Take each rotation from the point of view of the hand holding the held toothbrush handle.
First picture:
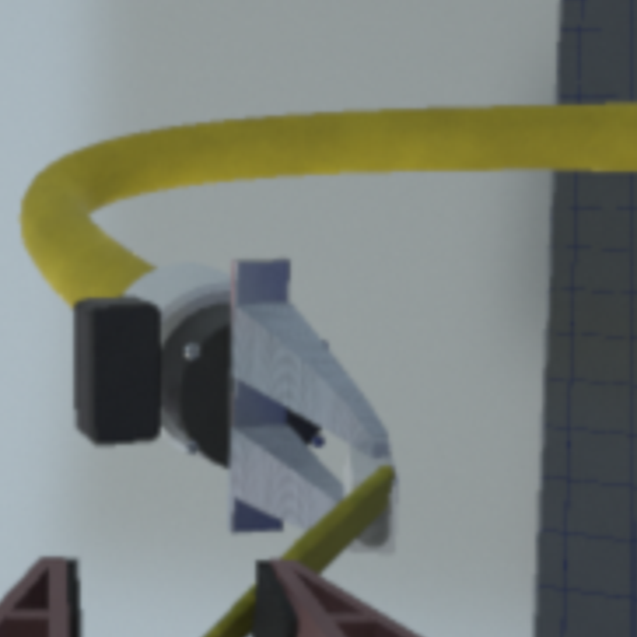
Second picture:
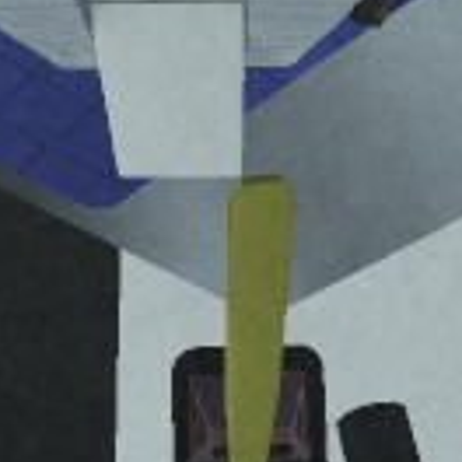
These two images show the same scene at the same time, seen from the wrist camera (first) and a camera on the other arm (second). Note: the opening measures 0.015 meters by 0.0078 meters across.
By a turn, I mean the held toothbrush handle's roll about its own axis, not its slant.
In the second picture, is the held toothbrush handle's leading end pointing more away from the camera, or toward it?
Toward
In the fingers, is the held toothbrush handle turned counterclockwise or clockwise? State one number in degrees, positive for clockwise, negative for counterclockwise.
8
